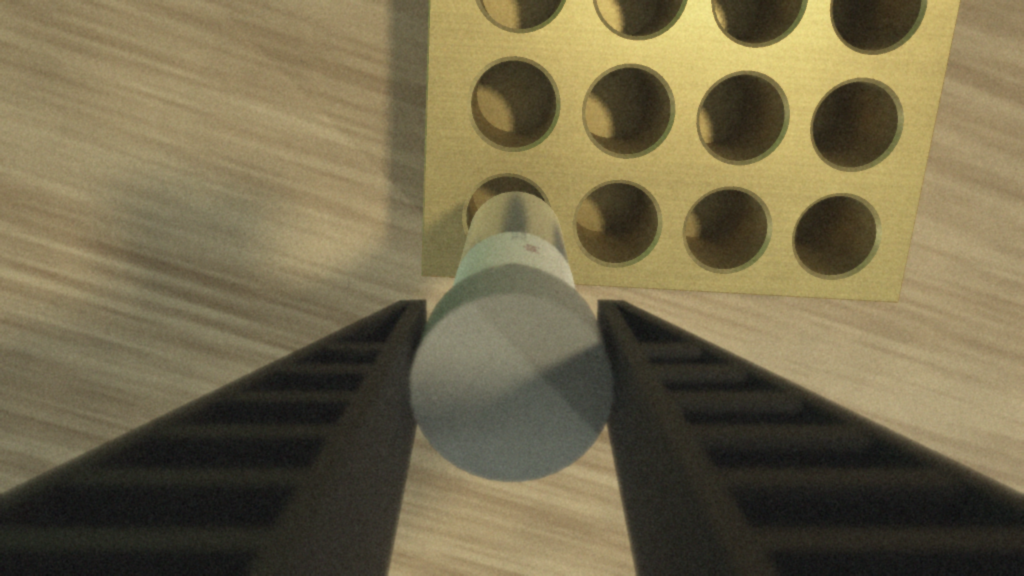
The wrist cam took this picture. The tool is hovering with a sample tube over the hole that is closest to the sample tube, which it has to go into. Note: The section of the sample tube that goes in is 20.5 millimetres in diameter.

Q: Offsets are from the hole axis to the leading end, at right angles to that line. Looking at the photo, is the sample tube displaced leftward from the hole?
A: No
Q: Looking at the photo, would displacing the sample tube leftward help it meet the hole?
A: Yes
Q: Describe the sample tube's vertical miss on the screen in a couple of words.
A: Too far up
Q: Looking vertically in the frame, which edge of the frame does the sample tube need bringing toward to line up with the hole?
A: The bottom edge
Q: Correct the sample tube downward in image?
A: Yes
